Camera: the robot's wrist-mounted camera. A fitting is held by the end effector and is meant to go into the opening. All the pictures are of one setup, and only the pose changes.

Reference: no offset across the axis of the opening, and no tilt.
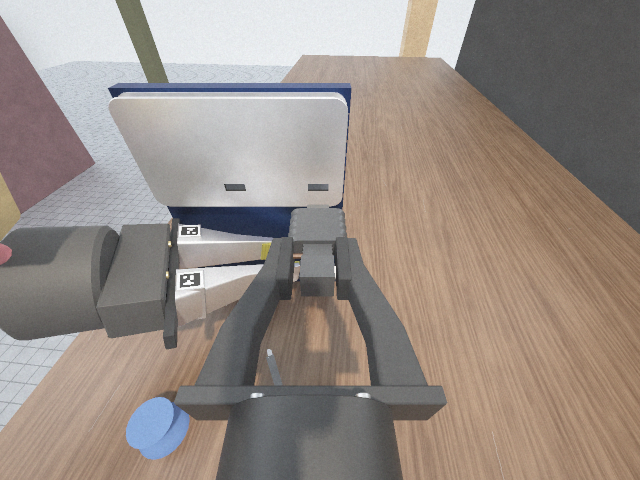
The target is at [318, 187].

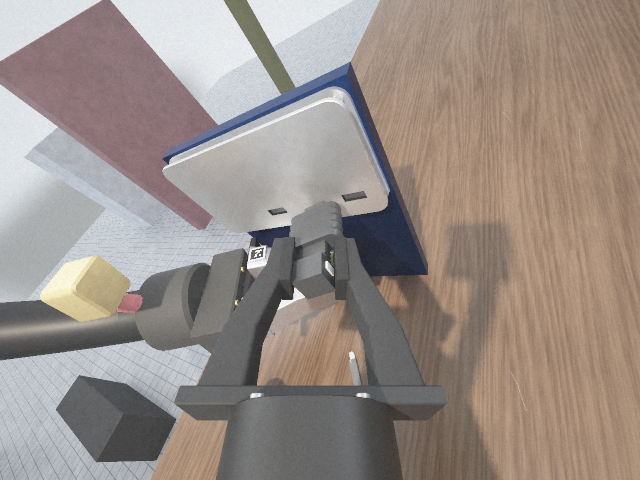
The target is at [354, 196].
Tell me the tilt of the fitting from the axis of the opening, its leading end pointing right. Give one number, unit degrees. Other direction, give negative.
-10
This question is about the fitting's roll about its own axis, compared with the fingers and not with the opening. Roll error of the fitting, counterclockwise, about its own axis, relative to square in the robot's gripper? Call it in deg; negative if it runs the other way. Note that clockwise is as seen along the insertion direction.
29
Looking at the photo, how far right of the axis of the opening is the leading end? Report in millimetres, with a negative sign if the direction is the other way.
-23
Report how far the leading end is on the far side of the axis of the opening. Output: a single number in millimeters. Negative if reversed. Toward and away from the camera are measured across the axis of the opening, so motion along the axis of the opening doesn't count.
17
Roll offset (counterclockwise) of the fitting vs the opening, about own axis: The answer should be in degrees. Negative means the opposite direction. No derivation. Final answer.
1
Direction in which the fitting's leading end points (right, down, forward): [0.00, -0.70, 0.72]

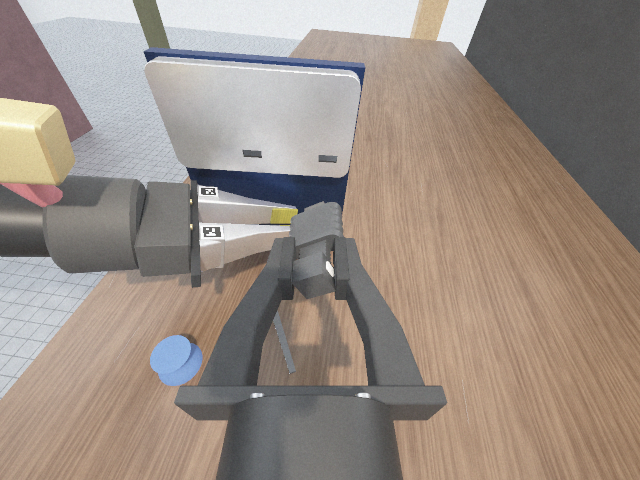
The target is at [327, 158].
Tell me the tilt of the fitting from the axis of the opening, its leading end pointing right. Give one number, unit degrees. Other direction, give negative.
-2
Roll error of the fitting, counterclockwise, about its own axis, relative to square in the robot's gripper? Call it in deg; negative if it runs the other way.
26
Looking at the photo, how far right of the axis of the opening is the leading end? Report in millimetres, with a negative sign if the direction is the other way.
-7
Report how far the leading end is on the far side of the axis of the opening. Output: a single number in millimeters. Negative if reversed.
2
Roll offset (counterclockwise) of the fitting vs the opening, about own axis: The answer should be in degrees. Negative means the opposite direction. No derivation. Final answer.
29
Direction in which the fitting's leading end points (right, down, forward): [0.00, -0.70, 0.72]
